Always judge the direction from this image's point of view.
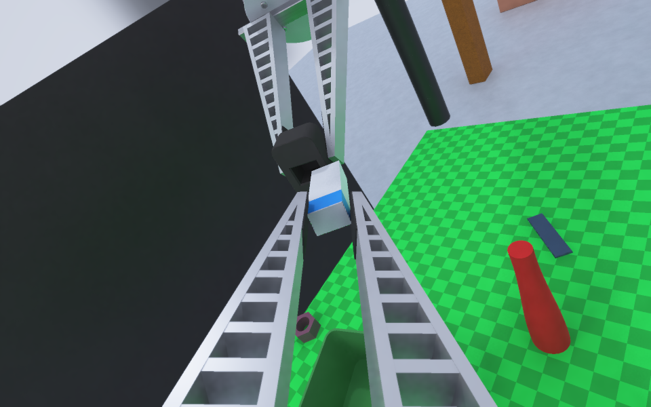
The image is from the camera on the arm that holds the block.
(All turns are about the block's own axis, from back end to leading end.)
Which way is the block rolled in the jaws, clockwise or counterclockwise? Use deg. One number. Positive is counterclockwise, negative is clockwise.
22.6
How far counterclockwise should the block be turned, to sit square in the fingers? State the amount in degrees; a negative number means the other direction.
-22.6
